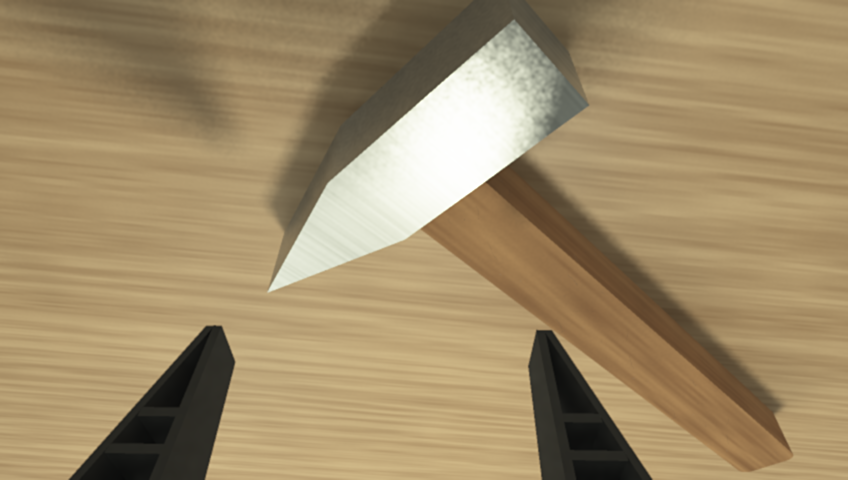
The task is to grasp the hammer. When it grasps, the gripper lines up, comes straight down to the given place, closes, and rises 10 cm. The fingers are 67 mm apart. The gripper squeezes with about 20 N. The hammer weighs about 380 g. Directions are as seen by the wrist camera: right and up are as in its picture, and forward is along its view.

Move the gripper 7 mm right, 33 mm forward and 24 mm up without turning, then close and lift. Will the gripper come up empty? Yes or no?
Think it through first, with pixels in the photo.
Open fingertips: (296, 235) and (536, 239)
Their height above the table: 10 mm
Way in: a finger hits the hammer at (289, 282).
Answer: Yes
